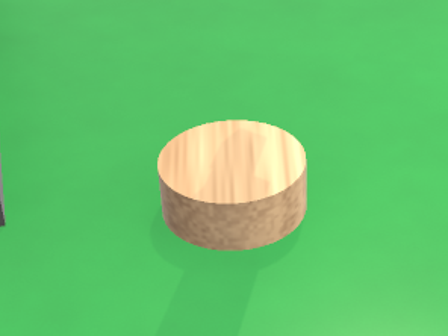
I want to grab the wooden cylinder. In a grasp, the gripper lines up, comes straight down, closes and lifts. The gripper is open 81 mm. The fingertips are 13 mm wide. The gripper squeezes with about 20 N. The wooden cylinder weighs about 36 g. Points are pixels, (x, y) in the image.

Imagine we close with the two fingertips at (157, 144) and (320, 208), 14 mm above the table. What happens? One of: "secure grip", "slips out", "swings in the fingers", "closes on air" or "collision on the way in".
secure grip
